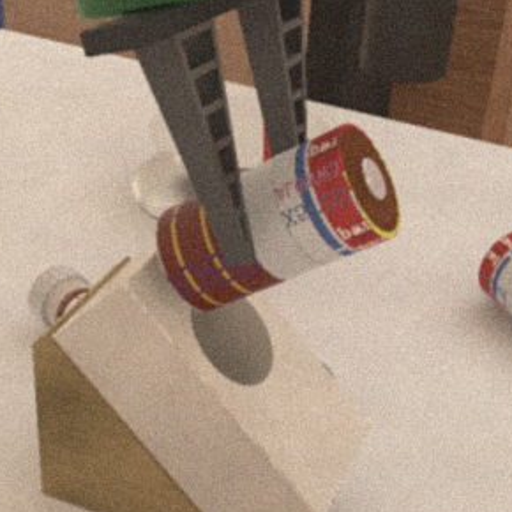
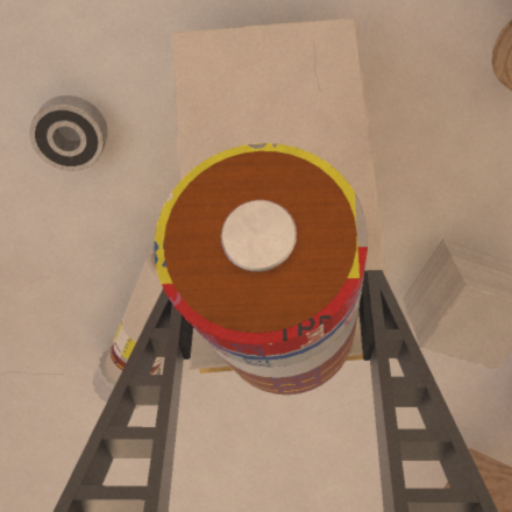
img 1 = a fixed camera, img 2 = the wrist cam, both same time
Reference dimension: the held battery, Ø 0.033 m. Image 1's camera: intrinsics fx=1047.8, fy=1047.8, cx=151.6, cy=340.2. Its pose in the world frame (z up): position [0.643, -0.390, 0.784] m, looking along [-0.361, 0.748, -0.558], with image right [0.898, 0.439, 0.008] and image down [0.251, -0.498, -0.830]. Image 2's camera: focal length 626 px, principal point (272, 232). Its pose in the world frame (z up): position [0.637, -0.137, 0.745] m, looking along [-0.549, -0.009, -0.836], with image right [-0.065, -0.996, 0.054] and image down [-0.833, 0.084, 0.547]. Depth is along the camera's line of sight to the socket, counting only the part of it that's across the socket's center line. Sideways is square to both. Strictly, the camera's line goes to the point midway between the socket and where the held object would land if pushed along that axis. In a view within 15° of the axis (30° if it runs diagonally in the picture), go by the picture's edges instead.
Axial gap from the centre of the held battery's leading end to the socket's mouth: 3.1 mm
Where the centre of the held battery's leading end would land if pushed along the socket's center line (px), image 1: (182, 264)
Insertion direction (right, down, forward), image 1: [-0.63, 0.42, 0.65]
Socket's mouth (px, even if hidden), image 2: (287, 225)

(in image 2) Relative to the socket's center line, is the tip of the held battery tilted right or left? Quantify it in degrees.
5 deg right

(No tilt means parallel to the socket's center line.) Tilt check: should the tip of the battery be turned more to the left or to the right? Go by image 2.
left
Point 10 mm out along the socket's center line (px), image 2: (287, 216)
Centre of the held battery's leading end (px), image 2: (286, 325)
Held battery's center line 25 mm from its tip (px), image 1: (258, 229)
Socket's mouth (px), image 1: (232, 333)

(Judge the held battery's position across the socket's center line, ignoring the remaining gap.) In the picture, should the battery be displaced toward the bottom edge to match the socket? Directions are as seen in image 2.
No

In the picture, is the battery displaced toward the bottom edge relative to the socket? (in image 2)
Yes
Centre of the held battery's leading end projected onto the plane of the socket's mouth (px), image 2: (286, 326)
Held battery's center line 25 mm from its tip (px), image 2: (278, 298)
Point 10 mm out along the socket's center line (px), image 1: (256, 319)

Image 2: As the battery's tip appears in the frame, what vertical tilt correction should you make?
Tip tilted up

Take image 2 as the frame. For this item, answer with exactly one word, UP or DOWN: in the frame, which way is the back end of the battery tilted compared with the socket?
UP
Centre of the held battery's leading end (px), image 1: (189, 260)

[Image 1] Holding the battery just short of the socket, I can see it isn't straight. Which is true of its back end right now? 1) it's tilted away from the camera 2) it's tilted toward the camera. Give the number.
1
